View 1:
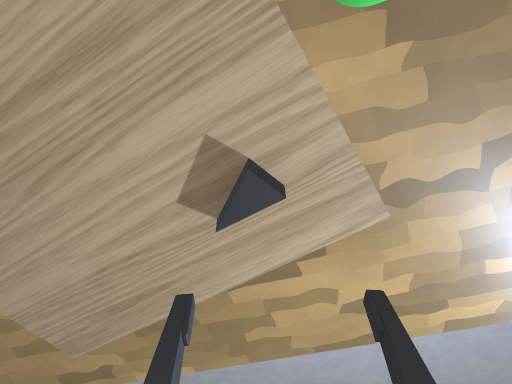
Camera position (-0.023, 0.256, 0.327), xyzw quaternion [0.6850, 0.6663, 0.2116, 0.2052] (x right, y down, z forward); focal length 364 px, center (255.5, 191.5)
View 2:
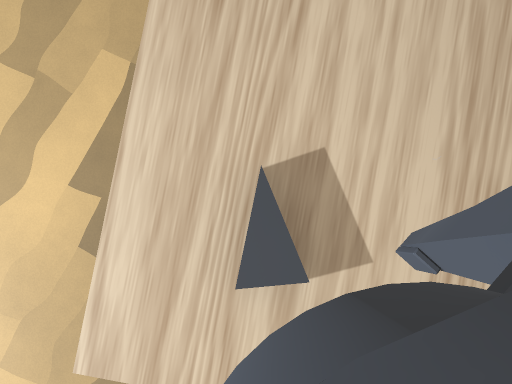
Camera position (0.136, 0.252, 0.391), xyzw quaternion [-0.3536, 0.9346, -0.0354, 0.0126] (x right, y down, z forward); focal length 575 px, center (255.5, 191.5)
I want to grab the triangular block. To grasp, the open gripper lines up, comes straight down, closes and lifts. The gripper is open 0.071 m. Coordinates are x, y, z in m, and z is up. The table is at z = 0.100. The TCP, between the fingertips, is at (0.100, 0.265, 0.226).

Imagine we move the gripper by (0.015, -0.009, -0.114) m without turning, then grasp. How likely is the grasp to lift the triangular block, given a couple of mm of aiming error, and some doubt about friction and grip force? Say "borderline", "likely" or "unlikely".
borderline

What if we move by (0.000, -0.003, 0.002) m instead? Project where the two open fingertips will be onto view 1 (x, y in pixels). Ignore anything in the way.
(186, 302) and (356, 299)

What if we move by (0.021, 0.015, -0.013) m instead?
(234, 304) and (382, 301)

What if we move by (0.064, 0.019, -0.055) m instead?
(247, 294) and (357, 292)

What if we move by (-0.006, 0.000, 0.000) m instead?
(192, 289) and (366, 285)
